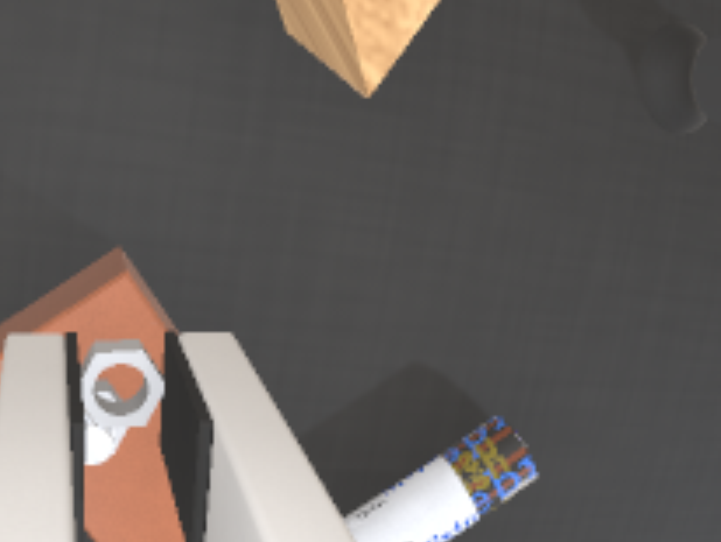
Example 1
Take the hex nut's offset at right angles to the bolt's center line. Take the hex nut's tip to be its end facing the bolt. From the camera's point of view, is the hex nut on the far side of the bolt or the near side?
The near side
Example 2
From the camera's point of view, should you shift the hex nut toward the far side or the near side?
The far side
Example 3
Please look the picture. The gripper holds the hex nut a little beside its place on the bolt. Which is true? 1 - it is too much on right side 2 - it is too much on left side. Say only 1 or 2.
1
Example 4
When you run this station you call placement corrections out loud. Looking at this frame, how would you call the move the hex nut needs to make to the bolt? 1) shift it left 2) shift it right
1
